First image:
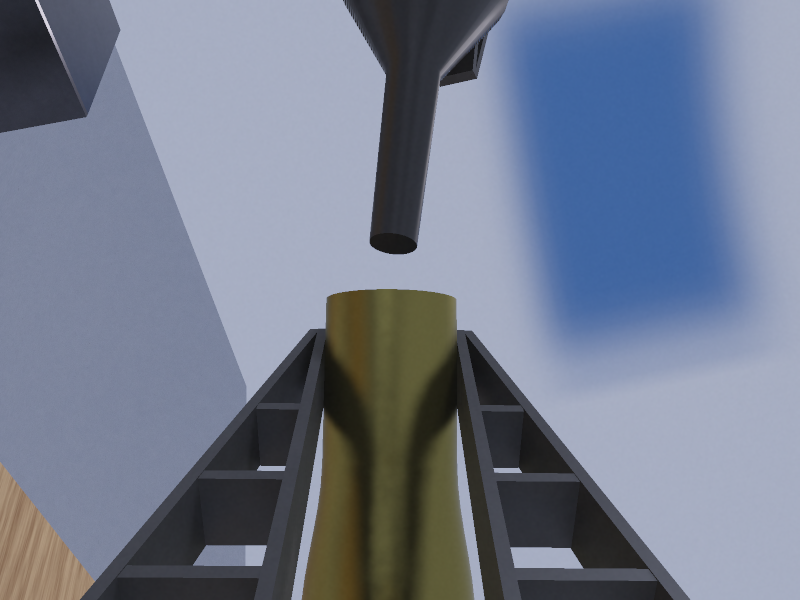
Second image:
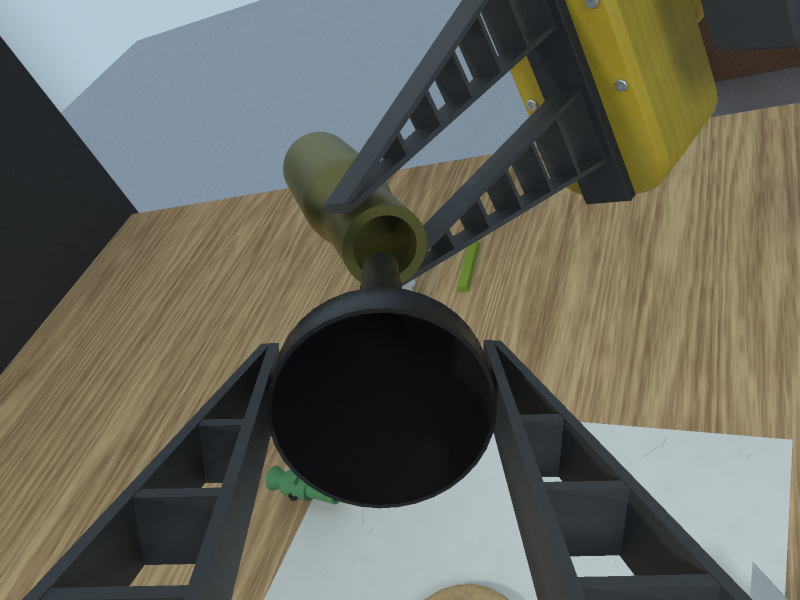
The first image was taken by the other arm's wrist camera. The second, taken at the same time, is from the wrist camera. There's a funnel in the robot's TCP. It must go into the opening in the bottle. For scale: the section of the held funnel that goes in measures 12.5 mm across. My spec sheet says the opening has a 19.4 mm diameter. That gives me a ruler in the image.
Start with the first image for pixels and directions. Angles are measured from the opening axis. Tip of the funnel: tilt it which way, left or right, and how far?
6° to the right
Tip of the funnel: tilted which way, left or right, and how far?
6° to the left
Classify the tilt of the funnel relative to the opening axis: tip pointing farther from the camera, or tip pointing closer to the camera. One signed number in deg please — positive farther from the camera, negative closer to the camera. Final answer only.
-12
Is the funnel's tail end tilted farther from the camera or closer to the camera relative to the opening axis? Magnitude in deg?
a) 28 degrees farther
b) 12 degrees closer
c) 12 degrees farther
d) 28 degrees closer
c
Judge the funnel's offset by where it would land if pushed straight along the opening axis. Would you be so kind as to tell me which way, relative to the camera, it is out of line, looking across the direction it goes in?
Away from the camera
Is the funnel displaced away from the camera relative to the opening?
Yes
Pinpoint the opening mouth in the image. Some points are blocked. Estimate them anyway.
x=391, y=300
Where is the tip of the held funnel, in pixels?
x=393, y=244
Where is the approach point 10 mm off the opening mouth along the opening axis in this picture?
x=392, y=251
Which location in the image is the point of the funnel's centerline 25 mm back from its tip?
x=405, y=142
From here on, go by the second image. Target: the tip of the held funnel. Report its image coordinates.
x=380, y=268
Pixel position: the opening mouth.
x=385, y=247
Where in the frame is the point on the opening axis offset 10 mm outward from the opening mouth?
x=393, y=257
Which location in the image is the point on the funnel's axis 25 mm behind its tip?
x=381, y=302
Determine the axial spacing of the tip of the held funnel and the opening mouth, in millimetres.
12.7
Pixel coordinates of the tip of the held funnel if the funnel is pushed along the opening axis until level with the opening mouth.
x=370, y=255
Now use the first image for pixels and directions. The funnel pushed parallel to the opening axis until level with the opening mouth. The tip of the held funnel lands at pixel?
x=392, y=304
